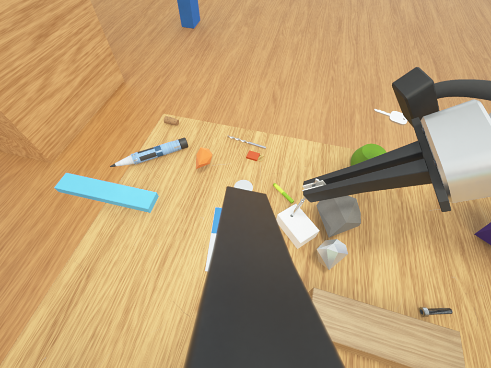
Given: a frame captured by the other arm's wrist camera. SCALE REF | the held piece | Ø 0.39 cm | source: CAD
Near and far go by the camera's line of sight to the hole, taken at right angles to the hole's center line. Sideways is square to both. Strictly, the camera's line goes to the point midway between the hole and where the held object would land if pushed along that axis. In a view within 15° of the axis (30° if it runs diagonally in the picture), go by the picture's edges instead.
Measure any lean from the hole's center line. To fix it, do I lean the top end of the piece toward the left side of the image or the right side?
Left side
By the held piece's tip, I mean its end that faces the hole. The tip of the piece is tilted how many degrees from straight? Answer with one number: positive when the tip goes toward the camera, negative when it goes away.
+10.9°
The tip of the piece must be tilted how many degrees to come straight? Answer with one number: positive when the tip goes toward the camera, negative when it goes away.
-10.9°
